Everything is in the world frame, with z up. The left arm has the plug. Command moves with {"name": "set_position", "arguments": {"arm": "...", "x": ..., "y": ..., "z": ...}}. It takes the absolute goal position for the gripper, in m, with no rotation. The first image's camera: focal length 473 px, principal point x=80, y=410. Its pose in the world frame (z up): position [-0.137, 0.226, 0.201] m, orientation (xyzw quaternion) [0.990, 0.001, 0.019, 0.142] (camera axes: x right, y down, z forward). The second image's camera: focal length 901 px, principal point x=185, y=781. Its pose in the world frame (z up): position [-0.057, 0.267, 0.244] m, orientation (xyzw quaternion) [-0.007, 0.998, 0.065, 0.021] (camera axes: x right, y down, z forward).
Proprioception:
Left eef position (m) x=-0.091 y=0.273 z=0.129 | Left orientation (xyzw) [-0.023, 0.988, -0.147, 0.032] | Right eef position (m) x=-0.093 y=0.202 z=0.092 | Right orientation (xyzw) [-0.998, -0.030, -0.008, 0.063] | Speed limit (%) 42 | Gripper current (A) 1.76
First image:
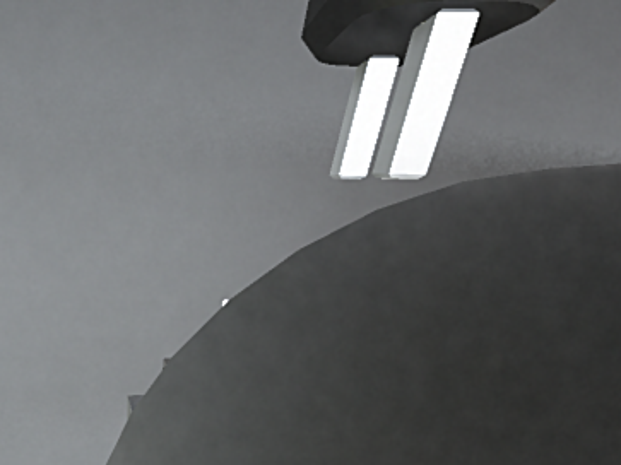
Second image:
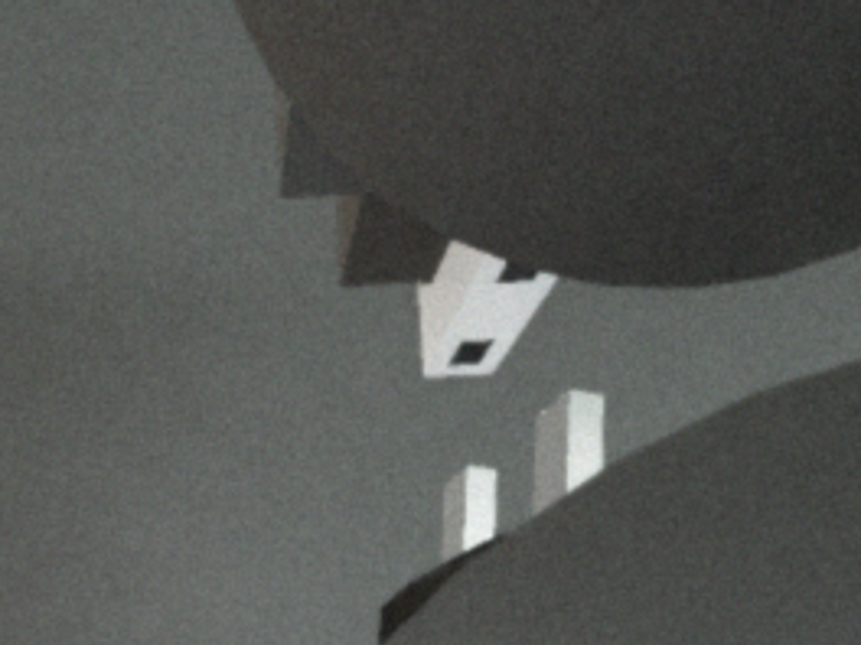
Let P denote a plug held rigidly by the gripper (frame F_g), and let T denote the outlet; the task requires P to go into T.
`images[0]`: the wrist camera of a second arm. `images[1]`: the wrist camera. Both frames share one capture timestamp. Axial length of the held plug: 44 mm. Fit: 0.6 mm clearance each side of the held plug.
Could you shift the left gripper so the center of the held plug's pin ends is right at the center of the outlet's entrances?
{"name": "set_position", "arguments": {"arm": "left", "x": -0.093, "y": 0.250, "z": 0.108}}
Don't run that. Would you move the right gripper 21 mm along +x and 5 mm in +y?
{"name": "set_position", "arguments": {"arm": "right", "x": -0.072, "y": 0.207, "z": 0.092}}
